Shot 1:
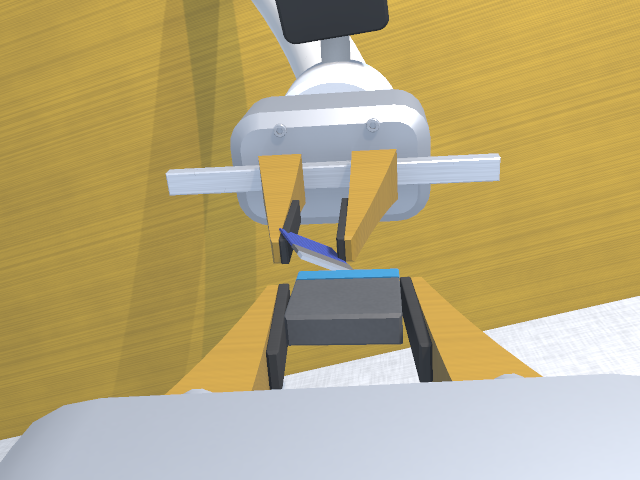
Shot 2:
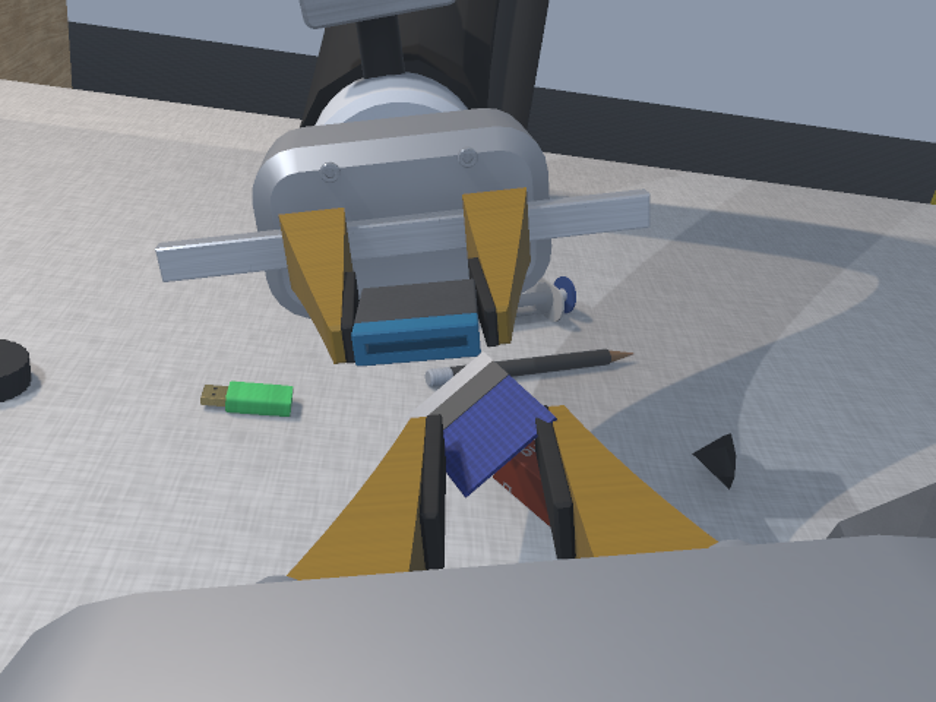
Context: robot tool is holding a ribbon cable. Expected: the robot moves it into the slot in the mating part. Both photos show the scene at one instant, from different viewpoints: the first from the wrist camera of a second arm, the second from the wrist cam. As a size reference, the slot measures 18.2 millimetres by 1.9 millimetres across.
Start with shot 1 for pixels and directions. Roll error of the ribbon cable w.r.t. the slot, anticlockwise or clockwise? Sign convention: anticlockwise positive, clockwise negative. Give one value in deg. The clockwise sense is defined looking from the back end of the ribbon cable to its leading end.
29
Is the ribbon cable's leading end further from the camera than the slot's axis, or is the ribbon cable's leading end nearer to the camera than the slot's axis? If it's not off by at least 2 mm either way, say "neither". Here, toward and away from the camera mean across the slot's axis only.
Further
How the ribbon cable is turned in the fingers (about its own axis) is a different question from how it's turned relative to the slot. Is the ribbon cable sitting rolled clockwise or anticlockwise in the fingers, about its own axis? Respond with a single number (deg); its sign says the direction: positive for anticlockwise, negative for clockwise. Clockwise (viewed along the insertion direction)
29
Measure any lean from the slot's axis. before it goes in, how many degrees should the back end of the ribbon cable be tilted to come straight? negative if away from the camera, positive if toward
+5°
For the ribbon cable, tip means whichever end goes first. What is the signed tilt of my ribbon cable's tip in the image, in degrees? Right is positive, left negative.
21°
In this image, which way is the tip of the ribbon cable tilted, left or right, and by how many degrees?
Right, 21 degrees
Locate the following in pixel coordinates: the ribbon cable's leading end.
(331, 268)
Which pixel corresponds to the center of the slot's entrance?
(348, 282)
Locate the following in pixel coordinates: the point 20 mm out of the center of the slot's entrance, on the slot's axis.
(352, 252)
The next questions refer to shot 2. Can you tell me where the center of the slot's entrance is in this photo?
(416, 345)
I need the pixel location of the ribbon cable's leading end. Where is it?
(445, 386)
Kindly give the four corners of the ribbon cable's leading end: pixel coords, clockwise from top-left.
(404, 418), (483, 351), (486, 355), (407, 422)
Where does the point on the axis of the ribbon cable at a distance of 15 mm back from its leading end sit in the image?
(480, 425)
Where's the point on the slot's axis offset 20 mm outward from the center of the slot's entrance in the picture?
(412, 396)
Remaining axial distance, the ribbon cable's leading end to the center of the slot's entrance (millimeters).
14 mm
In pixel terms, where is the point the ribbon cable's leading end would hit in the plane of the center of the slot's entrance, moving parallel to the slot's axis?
(445, 352)
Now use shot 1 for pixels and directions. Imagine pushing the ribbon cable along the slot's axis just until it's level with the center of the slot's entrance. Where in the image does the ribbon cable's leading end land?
(327, 290)
